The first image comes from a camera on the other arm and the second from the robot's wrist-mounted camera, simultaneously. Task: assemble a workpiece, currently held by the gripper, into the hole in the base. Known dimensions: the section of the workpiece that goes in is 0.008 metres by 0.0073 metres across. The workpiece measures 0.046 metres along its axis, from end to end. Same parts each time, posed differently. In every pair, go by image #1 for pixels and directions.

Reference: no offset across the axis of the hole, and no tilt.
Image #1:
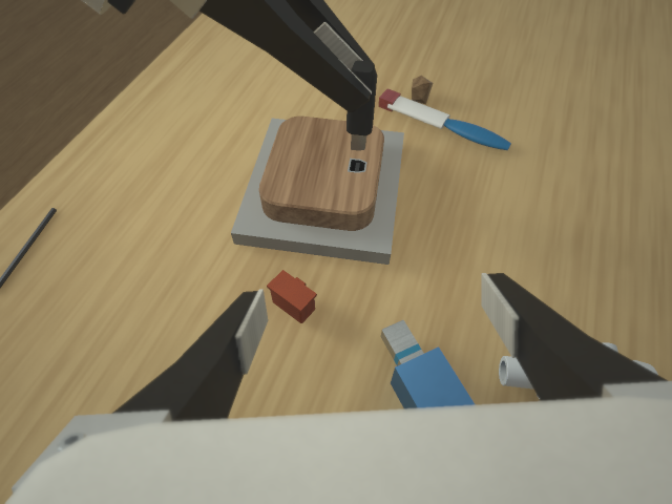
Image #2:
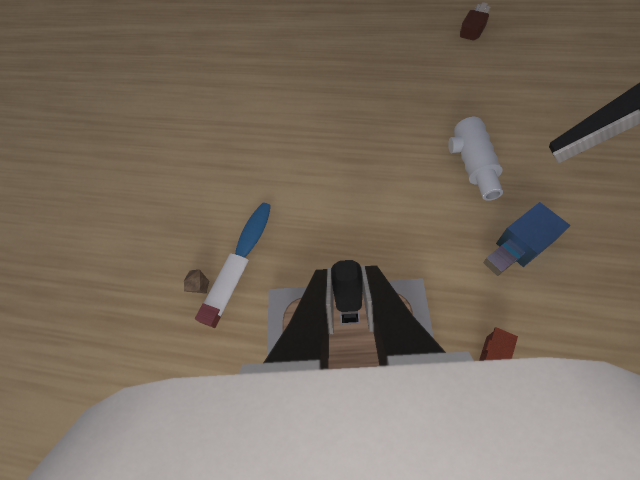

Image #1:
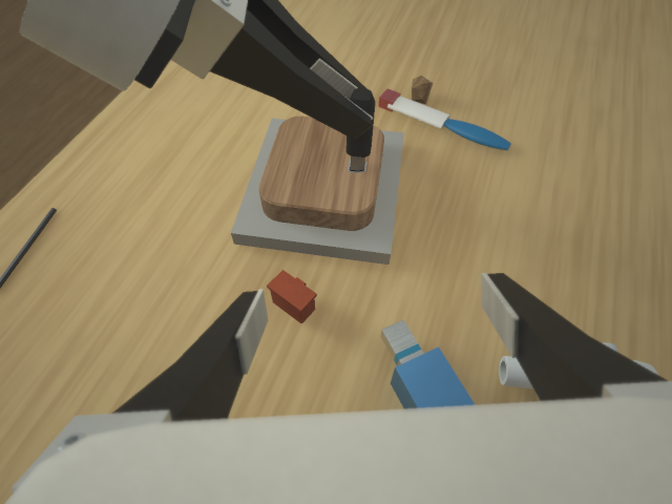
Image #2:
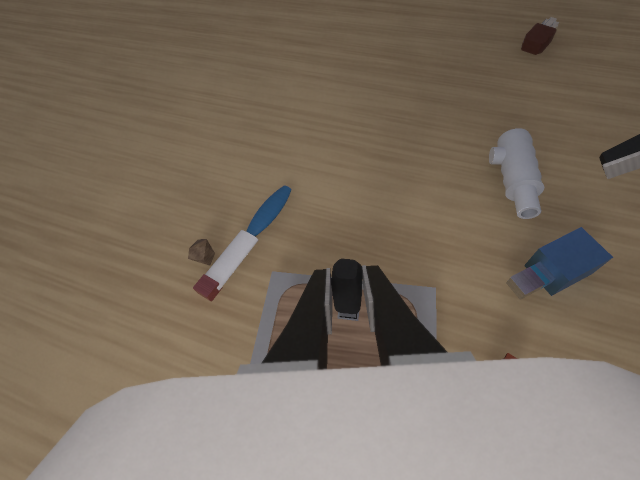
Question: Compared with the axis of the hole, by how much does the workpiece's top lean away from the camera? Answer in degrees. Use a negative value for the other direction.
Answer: 0
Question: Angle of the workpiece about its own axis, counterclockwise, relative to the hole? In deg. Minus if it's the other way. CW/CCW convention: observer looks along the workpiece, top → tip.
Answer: 0
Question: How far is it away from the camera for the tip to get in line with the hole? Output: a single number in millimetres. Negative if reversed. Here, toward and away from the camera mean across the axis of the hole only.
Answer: -0.1
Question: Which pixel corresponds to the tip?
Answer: (357, 165)
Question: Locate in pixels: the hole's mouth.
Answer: (357, 165)

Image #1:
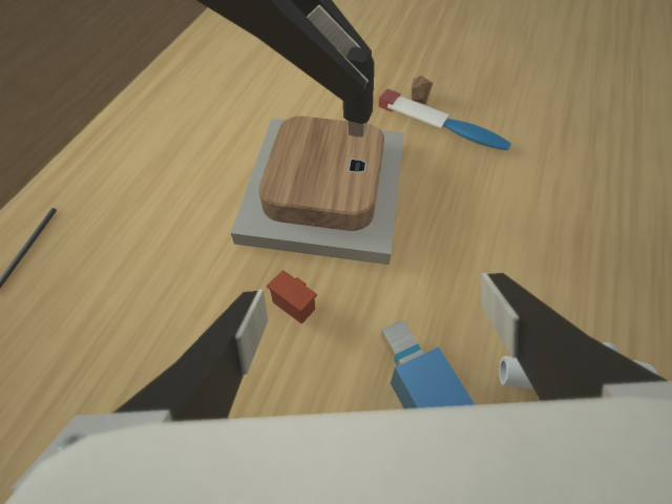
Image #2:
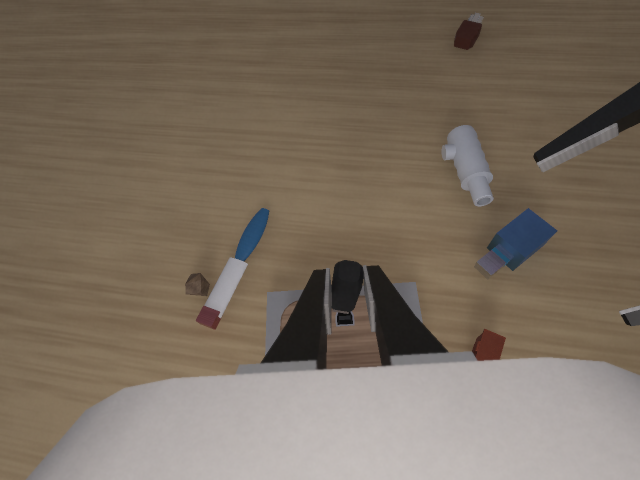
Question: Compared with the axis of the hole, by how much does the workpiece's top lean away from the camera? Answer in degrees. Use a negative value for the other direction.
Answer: -6
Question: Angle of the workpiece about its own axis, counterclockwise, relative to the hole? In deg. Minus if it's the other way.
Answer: -11
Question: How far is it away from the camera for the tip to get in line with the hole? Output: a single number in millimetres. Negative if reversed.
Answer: -1.1
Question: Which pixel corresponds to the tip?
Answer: (358, 131)
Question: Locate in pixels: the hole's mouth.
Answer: (357, 165)

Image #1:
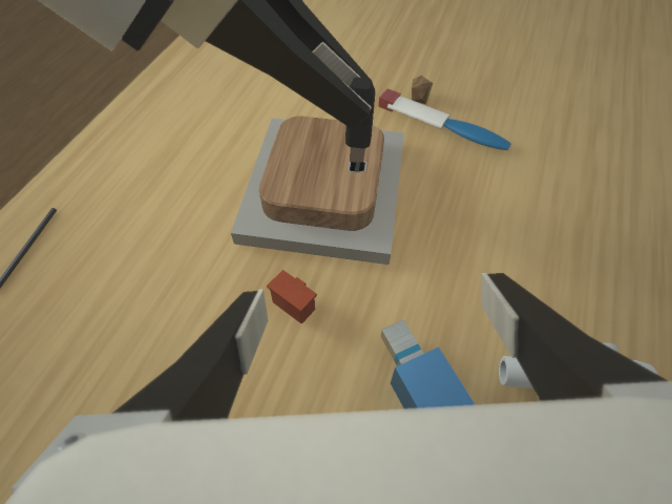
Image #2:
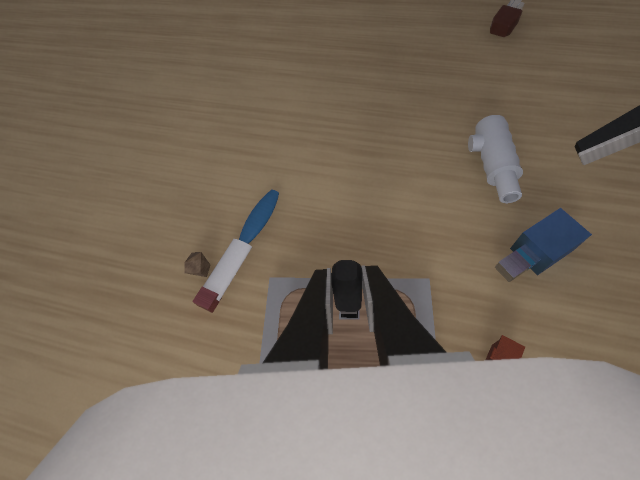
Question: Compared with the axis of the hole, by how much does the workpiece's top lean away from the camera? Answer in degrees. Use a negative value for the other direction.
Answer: 0
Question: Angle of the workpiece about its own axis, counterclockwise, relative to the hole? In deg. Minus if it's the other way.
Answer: 0
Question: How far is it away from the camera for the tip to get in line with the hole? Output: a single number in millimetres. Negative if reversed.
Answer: 0.0
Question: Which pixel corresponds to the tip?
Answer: (357, 157)
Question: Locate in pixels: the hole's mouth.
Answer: (357, 165)

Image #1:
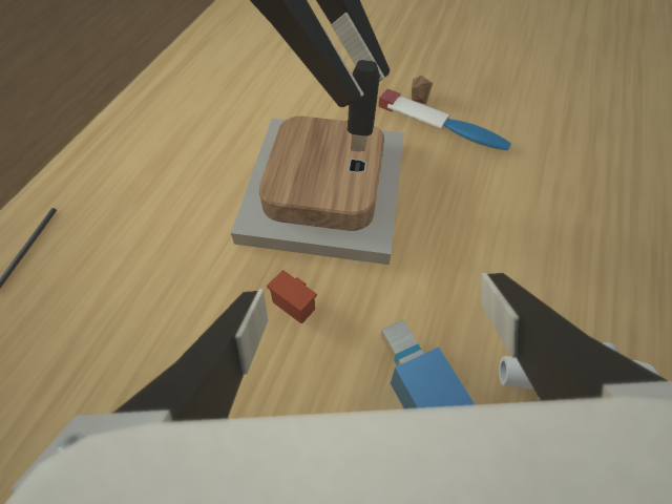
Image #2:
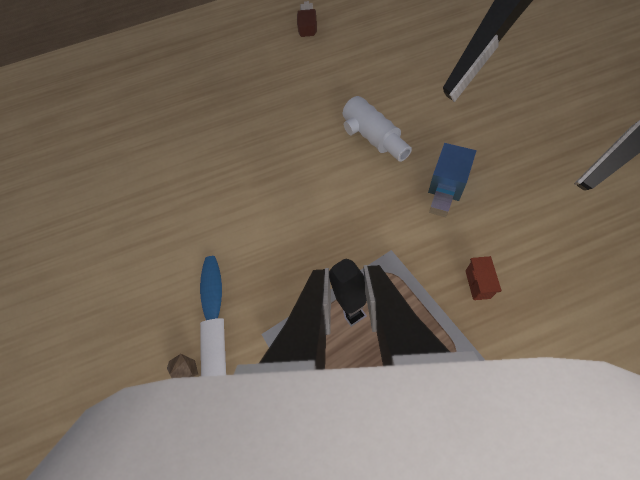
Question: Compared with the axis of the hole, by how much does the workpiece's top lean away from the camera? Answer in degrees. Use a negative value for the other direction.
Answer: 3
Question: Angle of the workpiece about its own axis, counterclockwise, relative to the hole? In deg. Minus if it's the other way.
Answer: -1
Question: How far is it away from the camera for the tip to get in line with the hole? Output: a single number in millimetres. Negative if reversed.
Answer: -0.3
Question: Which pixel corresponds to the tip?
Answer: (358, 146)
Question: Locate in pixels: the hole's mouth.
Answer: (357, 165)
